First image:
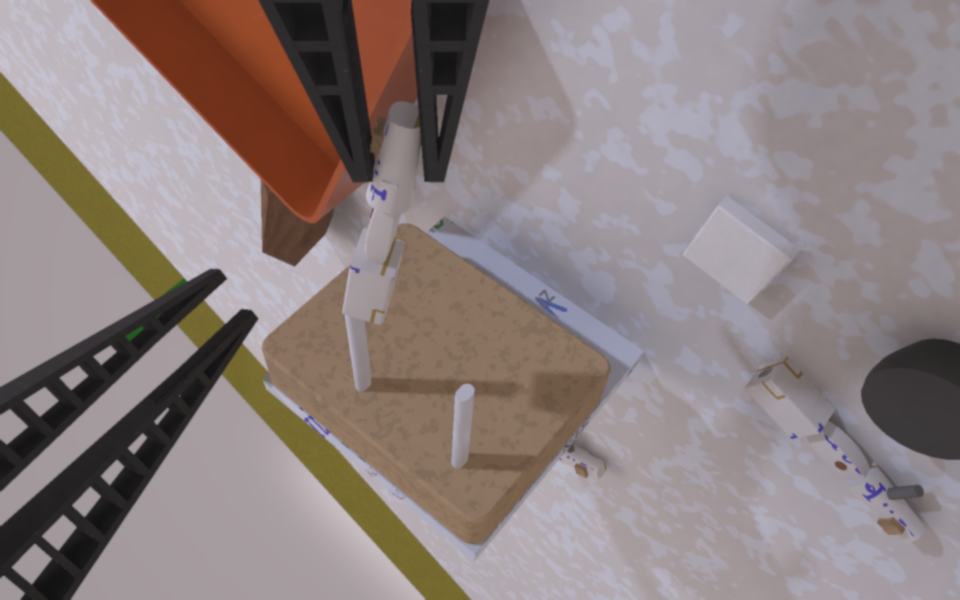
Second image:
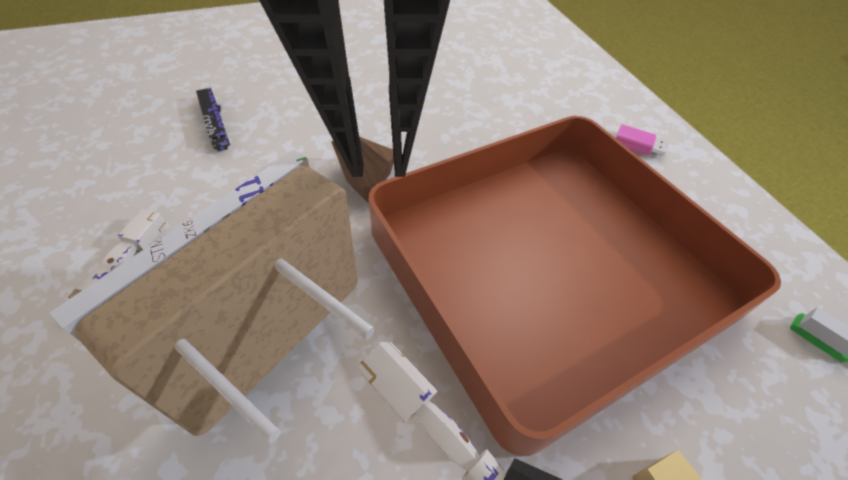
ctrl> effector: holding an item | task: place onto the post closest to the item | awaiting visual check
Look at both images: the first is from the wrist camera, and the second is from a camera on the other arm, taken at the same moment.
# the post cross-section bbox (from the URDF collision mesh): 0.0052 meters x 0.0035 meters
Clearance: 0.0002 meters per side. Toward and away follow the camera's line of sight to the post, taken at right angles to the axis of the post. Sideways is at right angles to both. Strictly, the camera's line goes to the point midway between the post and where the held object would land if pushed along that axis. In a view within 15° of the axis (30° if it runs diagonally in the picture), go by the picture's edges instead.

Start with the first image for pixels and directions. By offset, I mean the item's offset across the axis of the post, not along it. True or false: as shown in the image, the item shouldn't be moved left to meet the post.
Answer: False

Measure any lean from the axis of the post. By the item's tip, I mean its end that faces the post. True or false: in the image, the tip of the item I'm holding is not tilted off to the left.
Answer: False

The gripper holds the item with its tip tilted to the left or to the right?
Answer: The tip is tilted to the left.

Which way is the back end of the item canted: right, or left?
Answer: It's canted right.

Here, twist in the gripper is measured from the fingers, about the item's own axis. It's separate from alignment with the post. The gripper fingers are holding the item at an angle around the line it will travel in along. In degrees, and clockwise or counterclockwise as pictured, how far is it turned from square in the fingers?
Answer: 11.1 degrees, clockwise

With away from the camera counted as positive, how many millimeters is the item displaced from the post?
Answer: -1.5 mm

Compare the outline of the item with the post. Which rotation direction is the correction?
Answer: Clockwise

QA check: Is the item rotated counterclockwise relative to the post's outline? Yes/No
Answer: Yes
